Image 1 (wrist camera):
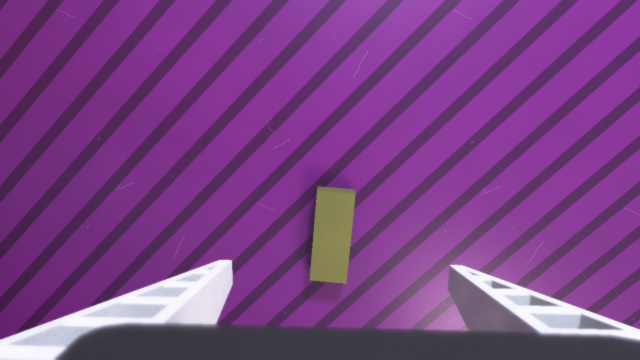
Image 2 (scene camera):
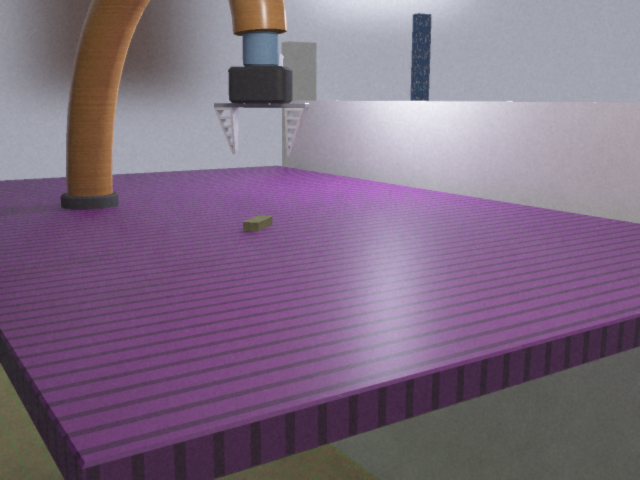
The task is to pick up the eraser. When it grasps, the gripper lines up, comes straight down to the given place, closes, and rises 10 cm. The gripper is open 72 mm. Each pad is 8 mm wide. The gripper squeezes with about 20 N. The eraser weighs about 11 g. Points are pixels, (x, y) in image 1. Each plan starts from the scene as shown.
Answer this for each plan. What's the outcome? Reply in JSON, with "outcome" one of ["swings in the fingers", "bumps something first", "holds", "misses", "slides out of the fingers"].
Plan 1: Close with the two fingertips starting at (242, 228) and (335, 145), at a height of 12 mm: {"outcome": "misses"}
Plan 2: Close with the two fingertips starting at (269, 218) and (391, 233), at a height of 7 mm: {"outcome": "holds"}
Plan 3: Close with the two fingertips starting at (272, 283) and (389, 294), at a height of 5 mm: {"outcome": "misses"}
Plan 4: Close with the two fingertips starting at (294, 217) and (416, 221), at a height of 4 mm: {"outcome": "holds"}
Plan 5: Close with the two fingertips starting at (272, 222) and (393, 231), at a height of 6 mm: {"outcome": "holds"}
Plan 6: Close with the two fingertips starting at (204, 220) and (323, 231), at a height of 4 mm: {"outcome": "bumps something first"}
